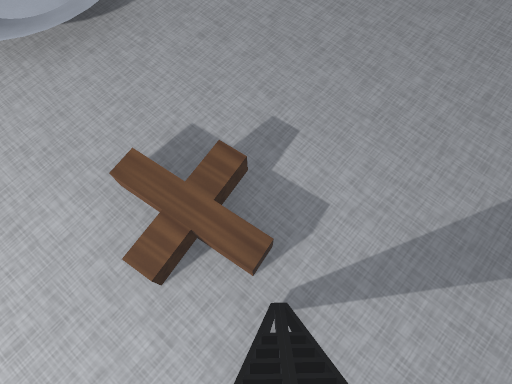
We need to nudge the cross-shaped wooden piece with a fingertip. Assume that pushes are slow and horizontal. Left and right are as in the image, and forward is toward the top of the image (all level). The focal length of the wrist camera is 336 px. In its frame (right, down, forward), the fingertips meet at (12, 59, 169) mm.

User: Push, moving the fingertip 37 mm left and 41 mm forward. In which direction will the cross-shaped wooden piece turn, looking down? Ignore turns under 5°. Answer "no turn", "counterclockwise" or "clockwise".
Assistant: no turn
